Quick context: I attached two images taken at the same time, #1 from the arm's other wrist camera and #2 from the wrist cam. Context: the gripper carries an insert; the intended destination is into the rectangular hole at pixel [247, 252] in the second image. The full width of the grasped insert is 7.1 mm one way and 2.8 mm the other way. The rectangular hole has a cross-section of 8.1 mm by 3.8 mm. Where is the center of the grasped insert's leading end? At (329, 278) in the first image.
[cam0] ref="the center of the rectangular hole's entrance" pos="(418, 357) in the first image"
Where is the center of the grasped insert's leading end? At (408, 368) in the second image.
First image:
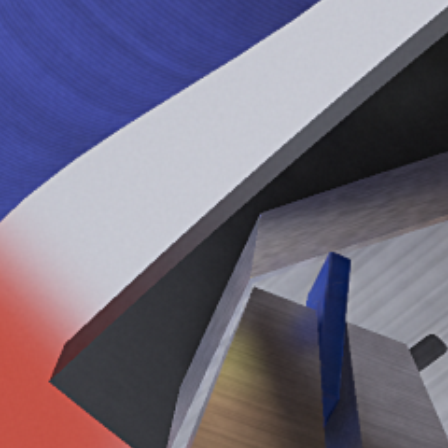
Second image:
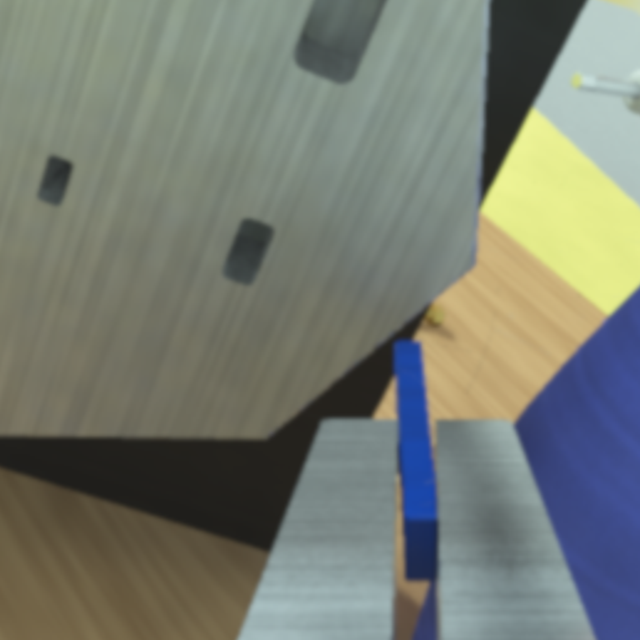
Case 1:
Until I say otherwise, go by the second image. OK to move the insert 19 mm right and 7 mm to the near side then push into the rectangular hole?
Not yet. That move goes the wrong way. Tilt the insert's back end 2° left and 3° to the far side, pivoting on its leading end. Turn it 23° clockwise, as seen from its back end. Move the insert 19 mm left and 7 mm to the near side. Then slide it straight in.

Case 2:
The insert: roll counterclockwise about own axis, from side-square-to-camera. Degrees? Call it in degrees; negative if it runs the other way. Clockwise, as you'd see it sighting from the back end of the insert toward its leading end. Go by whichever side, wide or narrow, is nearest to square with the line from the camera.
-3

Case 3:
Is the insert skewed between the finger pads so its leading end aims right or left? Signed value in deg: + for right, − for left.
-3
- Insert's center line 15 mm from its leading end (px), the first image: (320, 349)
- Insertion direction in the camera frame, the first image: [-0.06, -0.51, 0.86]
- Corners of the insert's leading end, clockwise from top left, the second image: (394, 340), (421, 339), (421, 396), (395, 397)
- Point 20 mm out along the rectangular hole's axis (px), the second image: (214, 357)
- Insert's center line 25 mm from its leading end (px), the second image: (420, 532)
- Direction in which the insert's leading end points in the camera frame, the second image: [-0.05, -0.41, 0.91]
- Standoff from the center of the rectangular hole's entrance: 7 mm
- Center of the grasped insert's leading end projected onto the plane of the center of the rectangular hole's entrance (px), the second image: (408, 330)
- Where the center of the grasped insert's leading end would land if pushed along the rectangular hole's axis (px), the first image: (329, 249)
